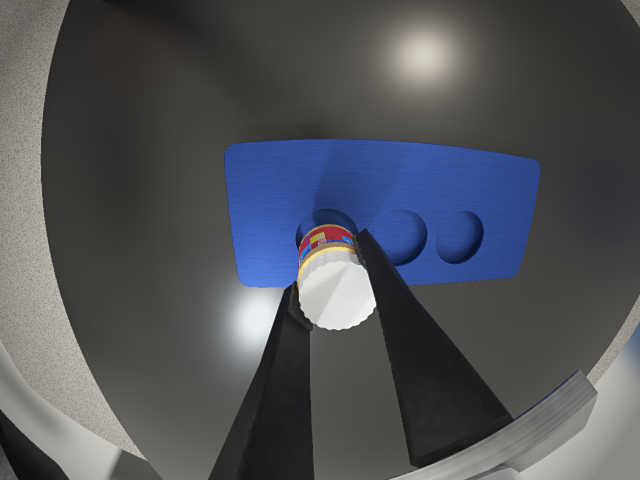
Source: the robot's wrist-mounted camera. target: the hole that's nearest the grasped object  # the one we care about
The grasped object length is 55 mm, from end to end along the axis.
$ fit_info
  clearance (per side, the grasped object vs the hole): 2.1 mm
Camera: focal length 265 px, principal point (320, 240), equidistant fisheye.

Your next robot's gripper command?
Swing the grasped object's rear end 3.5° left and 2.9° farther from the camera, pivoting on its leading end. Move the grasped object 5 mm closer to the camera. Then push it straight in.
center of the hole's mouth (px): (327, 239)
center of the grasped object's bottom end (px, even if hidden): (328, 252)
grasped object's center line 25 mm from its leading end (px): (332, 269)
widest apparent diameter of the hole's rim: 63 px
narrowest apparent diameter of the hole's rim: 58 px
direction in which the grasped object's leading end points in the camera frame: [-0.06, -0.32, 0.95]
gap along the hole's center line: 9 mm
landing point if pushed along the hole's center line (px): (328, 246)
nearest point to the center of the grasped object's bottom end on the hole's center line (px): (327, 245)
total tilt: 4.6°
